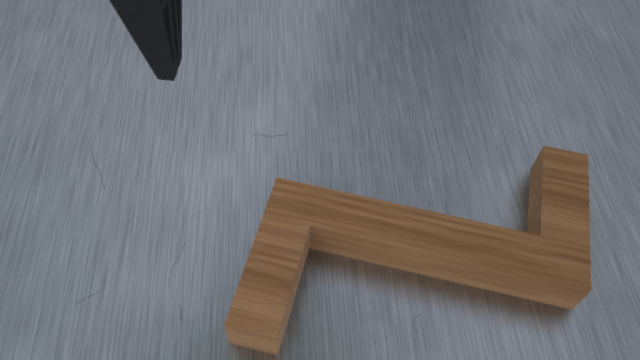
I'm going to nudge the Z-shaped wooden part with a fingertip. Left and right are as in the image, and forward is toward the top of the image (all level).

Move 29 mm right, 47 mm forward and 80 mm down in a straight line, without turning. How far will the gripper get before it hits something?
All the way
